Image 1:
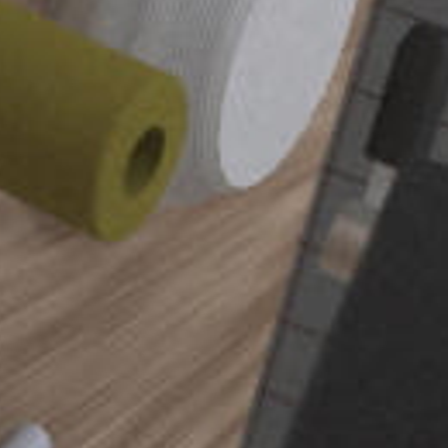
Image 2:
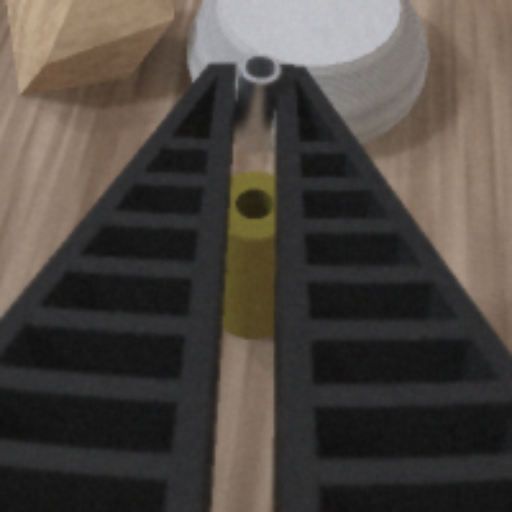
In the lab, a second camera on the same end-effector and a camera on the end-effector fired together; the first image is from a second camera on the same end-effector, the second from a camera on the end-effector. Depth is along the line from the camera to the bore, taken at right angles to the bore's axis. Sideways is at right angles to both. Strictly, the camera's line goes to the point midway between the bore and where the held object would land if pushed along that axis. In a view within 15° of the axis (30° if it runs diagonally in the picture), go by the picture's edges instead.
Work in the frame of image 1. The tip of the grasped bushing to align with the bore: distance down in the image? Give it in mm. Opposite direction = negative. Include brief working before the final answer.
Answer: Tip at (338, 234), bore at (144, 161)
Gap along the axis ≈ 18.2 mm
Pushed straight in, it lands at (148, 150)
Its miss has a component of 11.6 px up in the image
Scale that way ≈ 11.57 px/mm
Offset = 11.6 / 11.57 = 1.0 mm
Answer: +1.0
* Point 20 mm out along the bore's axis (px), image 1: (353, 253)
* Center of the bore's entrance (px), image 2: (254, 204)
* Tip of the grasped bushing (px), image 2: (250, 138)
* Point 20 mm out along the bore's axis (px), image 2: (256, 133)
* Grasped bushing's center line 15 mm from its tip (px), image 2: (259, 78)
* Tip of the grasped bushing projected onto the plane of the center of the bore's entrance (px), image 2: (249, 202)
